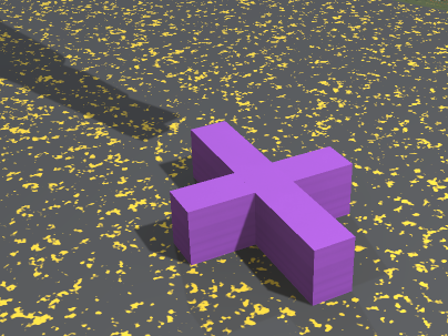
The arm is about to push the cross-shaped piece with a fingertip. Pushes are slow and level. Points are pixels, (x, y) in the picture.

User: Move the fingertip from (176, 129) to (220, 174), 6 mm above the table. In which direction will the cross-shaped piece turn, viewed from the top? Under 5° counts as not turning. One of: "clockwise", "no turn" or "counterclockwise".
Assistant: no turn
